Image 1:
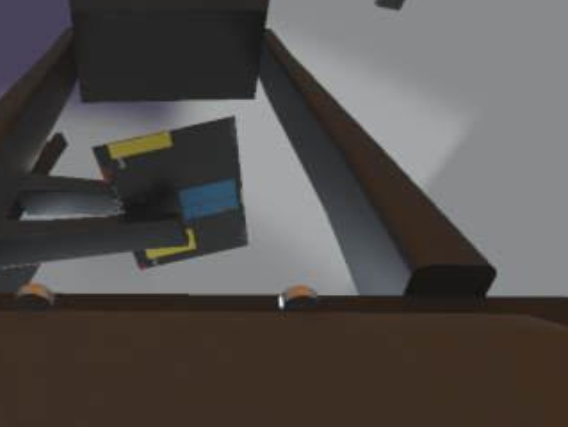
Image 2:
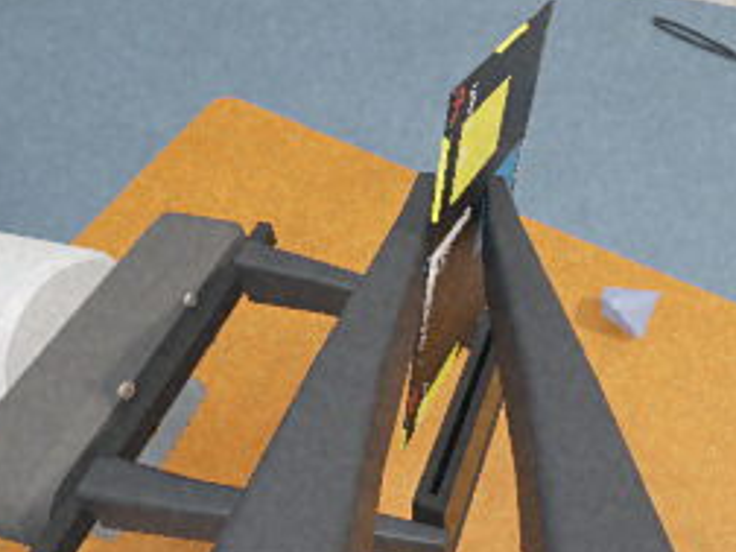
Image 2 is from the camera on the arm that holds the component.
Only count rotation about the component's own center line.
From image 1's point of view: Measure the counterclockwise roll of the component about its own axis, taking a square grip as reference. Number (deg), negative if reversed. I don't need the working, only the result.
21
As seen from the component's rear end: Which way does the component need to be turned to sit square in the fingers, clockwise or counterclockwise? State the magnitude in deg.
21 degrees counterclockwise
